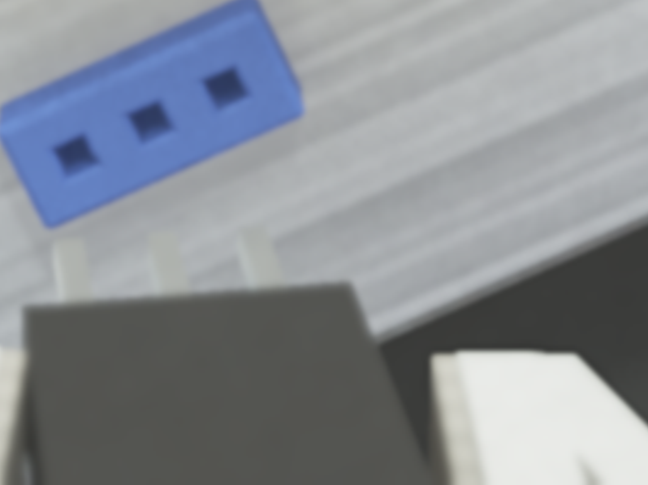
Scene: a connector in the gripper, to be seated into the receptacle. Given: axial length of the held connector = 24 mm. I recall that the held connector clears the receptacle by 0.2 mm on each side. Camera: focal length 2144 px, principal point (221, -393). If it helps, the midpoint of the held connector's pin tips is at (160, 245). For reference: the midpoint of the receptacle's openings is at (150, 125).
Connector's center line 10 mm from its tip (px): (200, 400)
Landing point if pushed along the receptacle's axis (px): (160, 145)

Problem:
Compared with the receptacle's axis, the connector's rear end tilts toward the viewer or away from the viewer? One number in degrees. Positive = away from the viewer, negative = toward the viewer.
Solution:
3.8

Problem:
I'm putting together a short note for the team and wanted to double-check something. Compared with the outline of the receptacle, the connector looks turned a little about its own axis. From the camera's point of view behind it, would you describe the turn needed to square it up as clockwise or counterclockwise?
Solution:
Counterclockwise

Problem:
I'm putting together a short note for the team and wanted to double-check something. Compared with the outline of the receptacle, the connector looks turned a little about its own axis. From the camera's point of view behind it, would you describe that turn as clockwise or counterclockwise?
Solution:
Clockwise

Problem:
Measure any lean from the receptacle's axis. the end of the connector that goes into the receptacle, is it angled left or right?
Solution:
left

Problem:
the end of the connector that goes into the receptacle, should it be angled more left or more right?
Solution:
right

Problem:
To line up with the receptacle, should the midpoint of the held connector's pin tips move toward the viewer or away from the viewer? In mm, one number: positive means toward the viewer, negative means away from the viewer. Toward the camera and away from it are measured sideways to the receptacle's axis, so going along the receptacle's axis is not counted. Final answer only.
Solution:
1

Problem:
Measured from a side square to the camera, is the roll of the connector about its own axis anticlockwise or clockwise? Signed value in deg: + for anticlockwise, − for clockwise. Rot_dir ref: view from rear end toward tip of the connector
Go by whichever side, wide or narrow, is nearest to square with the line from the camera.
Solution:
-13.1
